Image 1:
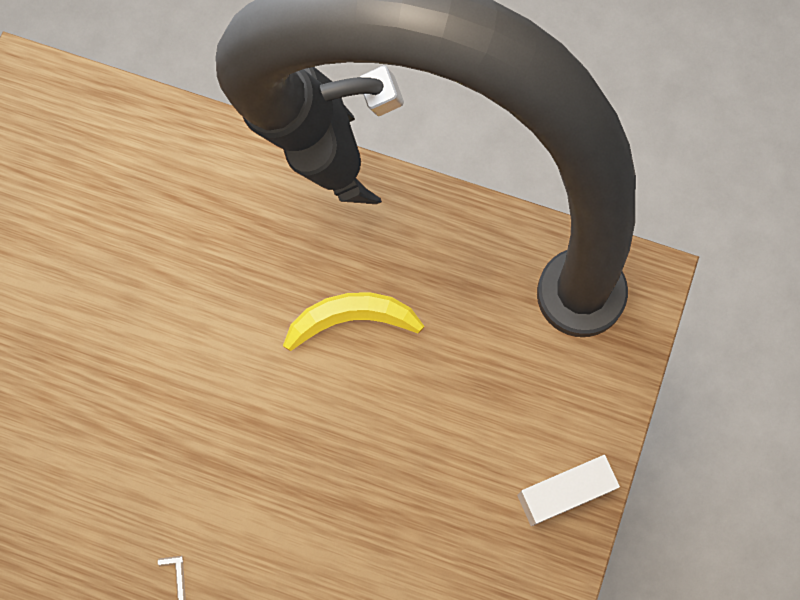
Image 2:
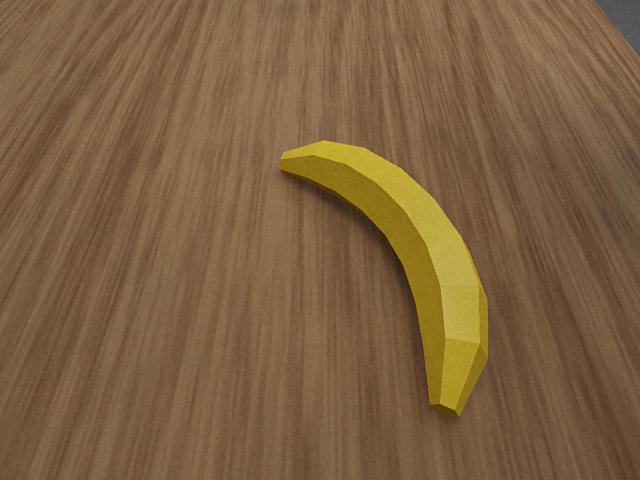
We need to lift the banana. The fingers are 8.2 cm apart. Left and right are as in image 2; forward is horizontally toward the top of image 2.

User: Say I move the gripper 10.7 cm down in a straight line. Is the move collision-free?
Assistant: Yes.
